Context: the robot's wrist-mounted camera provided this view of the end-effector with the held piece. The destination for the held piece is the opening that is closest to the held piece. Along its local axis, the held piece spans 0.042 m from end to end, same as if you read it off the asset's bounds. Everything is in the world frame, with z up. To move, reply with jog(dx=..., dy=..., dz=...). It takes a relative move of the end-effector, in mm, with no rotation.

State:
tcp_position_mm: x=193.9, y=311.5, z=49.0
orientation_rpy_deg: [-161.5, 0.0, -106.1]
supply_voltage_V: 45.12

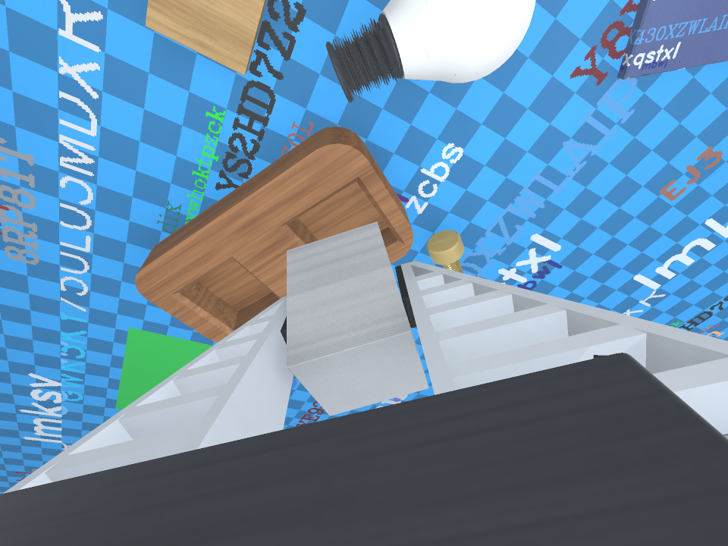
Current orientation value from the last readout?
[-161.5, 0.0, -106.1]
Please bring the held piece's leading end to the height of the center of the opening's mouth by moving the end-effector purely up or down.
jog(dx=0.0, dy=0.0, dz=-20.6)
